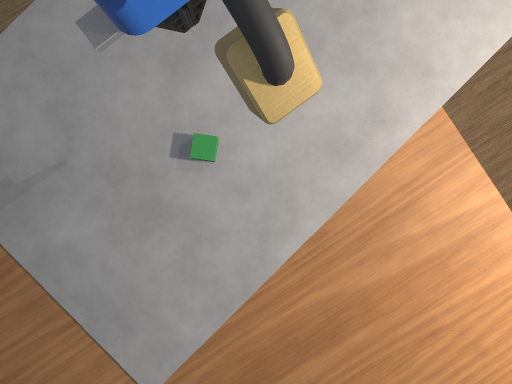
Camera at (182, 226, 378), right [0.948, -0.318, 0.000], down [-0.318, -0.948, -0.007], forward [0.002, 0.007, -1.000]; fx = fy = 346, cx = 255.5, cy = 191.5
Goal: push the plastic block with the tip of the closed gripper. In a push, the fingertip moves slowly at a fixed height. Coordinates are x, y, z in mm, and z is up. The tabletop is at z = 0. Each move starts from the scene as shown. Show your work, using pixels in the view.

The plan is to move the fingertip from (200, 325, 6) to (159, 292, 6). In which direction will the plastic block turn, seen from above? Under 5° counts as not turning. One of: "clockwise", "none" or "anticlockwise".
Center of mass: (204, 147)
Path: (242, 101) to (215, 143)
Looking along the push, its line passes 7 mm left of the center of mass.
Pushing on the left turns it clockwise.
Answer: clockwise

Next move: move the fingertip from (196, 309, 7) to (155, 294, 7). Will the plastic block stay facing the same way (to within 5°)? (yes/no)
Center of mass: (204, 147)
Path: (243, 117) to (211, 142)
The line of the push goes through the center of mass.
That leaves almost no lever to turn it.
Answer: yes
